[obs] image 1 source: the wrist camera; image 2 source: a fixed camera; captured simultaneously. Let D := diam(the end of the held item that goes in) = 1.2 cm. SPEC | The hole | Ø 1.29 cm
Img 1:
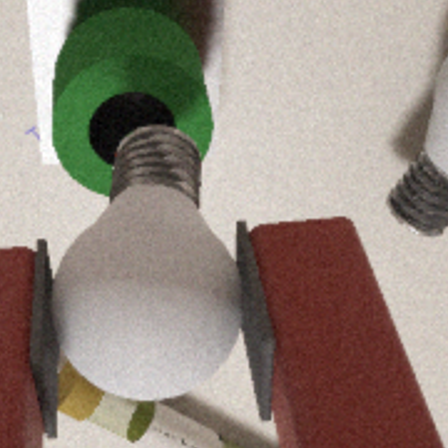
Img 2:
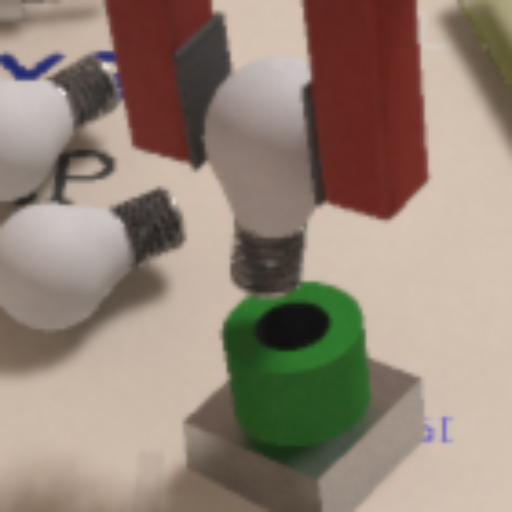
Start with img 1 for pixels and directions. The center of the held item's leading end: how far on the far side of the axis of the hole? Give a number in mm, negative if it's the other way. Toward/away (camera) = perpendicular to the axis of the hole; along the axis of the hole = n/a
-1

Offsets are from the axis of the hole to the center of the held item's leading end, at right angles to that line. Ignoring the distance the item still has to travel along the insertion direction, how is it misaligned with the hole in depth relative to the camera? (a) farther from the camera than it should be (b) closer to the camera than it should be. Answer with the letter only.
b
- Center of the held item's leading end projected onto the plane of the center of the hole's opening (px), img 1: (153, 122)
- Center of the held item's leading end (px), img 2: (265, 278)

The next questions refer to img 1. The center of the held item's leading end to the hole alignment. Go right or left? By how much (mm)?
Left, 3 mm

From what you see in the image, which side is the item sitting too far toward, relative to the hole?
The right
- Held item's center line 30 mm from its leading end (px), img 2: (279, 110)
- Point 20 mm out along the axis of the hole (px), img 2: (278, 224)
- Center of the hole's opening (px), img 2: (292, 326)
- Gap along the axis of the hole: 9 mm
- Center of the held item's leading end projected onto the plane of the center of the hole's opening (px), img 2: (272, 325)
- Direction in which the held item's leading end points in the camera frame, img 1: [0.09, -0.78, 0.62]

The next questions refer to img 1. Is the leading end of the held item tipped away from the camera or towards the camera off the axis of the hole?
Towards
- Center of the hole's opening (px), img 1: (132, 132)
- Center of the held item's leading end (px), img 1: (158, 157)
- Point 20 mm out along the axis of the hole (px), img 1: (139, 213)

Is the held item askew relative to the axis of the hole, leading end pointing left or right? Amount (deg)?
Right, 7 degrees

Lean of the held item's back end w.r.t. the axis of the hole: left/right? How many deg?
Left, 7 degrees

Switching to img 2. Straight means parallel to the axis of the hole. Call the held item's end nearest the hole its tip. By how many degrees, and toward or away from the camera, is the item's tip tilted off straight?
2 degrees, toward the camera.

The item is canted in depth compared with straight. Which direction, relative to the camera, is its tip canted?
Toward the camera
